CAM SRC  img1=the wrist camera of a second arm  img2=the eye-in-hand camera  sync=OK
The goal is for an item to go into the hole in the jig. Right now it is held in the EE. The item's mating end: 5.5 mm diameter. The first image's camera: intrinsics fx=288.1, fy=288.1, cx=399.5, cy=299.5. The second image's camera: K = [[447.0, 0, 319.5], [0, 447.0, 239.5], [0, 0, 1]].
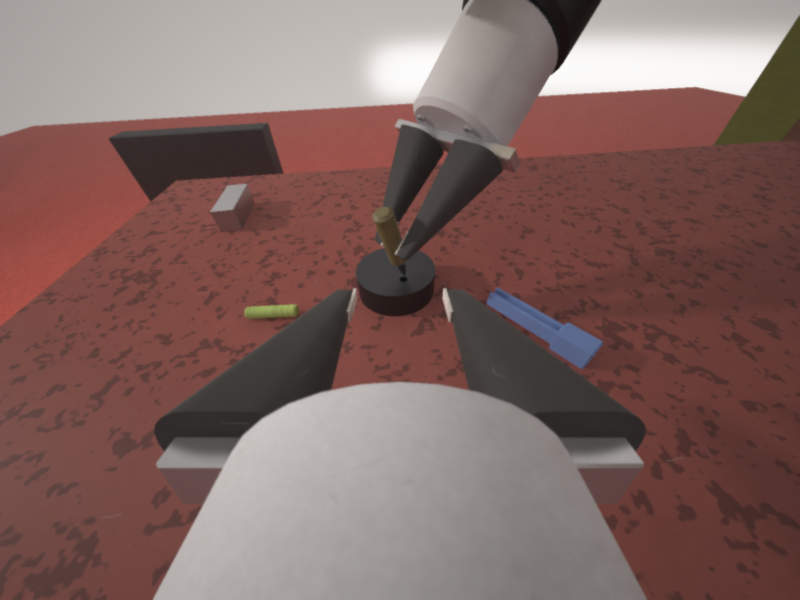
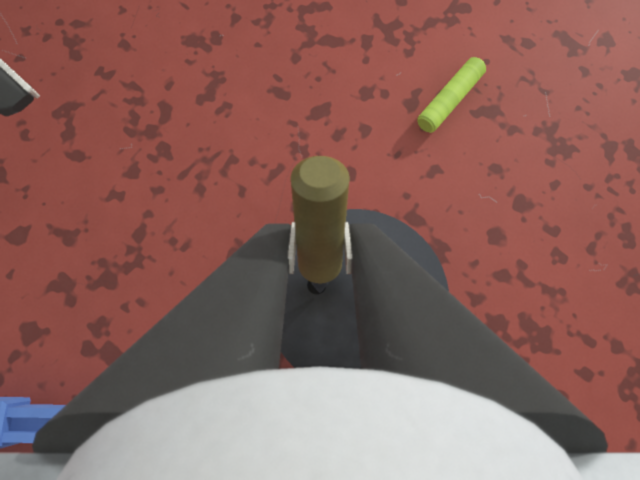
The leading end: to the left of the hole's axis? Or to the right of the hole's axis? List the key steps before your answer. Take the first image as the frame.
Leading end at (404, 275), hole at (403, 279)
Gap along the axis ≈ 1.5 mm
Pushed straight in, it lands at (405, 277)
Its miss has a component of 1.5 px to the right
Scale that way ≈ 1.38 px/mm
Offset = 1.5 / 1.38 = 1.1 mm
Answer: right
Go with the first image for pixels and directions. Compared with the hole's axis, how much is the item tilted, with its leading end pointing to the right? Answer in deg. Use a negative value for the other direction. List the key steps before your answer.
Leading end at (404, 275)
50 mm back along its center line: (385, 223)
If it were straight, that would be at (402, 211)
The difference has a component of 17.2 px to the left
At about 1.69 px/mm, that's 17.2 / 1.69 = 10.2 mm
Its tail end leans asin(10.2 / 50) = 12° that way, so its leading end points to the right
Answer: 12
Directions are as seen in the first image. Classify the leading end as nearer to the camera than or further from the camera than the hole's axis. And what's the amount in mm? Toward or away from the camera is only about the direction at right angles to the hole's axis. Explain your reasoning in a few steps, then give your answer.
Leading end at (404, 275), hole at (403, 279)
Gap along the axis ≈ 1.5 mm
Pushed straight in, it lands at (405, 277)
Its miss has a component of 2.1 px further from the camera
Scale that way ≈ 0.89 px/mm
Offset = 2.1 / 0.89 = 2.4 mm
Answer: 2.4 mm further
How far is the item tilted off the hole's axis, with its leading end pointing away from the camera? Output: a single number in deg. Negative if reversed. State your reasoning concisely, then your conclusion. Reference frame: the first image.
If it were straight, the item would be seen about 51° from end-on
It's seen about 40° from end-on
Its tail end leans 51 - 40 = 11° nearer to the camera, so its leading end points further from the camera
Answer: 11
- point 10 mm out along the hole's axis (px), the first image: (403, 268)
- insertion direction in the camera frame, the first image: [0.04, 0.72, 0.70]
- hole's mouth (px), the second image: (316, 284)
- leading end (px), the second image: (320, 291)
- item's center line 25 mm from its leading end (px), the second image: (320, 252)
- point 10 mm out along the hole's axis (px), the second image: (316, 279)
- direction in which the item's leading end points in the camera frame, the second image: [0.00, 0.52, 0.85]
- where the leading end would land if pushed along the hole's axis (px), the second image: (319, 292)
